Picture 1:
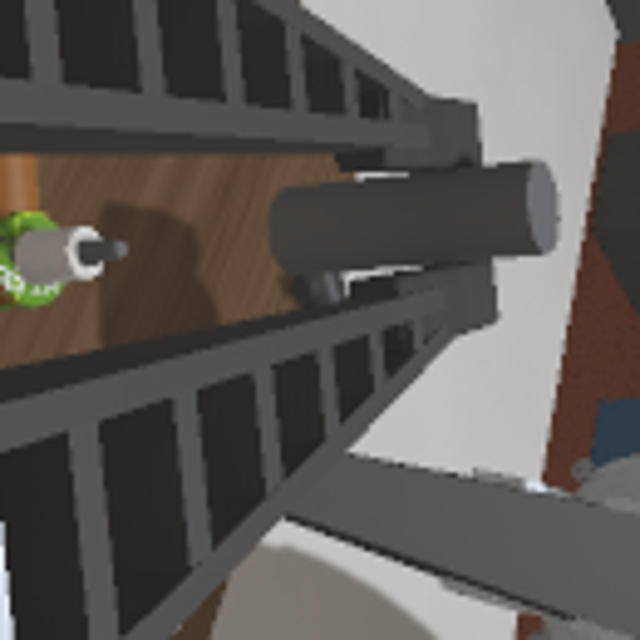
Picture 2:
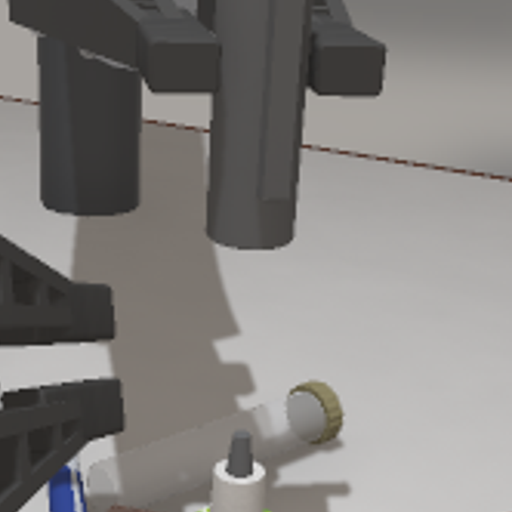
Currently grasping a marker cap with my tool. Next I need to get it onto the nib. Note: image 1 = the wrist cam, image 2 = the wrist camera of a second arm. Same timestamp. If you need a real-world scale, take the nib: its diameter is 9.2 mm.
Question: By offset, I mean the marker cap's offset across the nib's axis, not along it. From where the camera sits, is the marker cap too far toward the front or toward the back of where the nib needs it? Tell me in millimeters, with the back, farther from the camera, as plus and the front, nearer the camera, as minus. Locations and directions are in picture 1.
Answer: -2 mm

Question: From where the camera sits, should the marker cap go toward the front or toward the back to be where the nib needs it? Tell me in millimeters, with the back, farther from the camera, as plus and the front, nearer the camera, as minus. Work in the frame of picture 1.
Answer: +2 mm

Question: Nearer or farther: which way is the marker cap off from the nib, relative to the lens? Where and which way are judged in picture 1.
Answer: Nearer

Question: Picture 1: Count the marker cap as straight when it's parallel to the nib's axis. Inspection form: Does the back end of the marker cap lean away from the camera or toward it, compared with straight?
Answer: The back end leans 3° away from the camera.

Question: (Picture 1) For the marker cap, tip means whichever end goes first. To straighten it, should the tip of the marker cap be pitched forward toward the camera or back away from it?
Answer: The tip should be pitched back away from the camera.

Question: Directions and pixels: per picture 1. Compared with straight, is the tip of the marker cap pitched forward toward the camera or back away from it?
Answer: The tip is pitched forward toward the camera.
